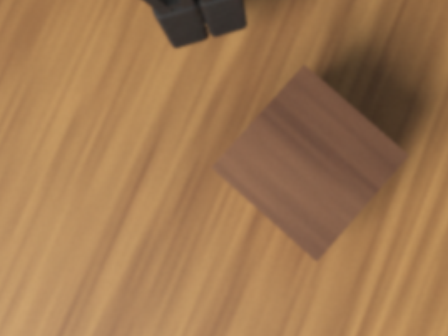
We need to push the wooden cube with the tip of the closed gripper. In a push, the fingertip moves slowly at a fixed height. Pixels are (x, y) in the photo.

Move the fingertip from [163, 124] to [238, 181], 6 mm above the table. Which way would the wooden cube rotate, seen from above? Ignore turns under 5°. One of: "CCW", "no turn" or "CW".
CCW

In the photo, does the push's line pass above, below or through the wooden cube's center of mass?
Below it

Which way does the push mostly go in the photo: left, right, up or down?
right
